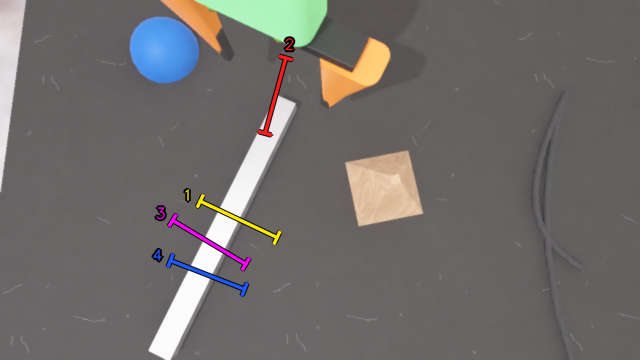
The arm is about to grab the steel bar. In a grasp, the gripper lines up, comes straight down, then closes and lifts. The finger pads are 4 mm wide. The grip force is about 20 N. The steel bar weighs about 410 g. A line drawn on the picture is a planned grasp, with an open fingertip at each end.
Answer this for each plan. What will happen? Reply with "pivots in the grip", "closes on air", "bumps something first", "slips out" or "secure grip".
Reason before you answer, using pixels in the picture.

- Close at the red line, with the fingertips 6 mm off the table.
Open fingertips: (265, 133) and (285, 58)
Way in: a finger hits the steel bar at (260, 130).
Answer: bumps something first
